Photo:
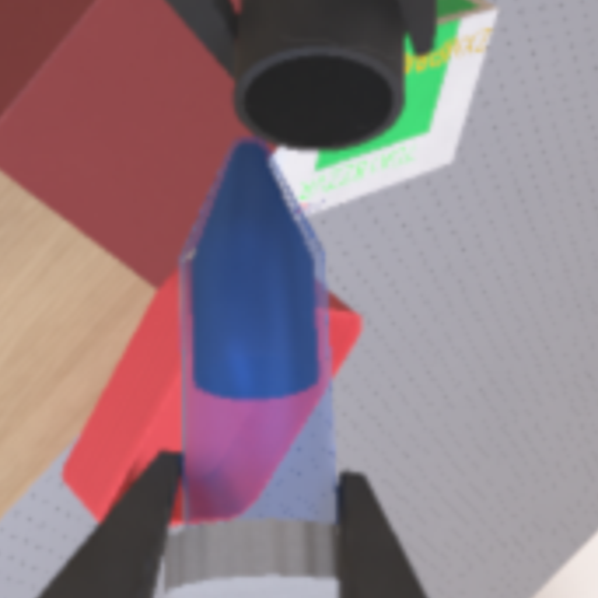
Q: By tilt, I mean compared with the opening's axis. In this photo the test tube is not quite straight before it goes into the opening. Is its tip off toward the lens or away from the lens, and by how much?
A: Toward the lens, 3°
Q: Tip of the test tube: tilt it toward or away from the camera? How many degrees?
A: Away, 3°
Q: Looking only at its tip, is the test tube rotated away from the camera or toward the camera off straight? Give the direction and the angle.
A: Toward the camera, 3°
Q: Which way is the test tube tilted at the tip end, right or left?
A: Left
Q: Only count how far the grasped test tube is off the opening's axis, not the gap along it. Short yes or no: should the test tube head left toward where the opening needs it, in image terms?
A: No
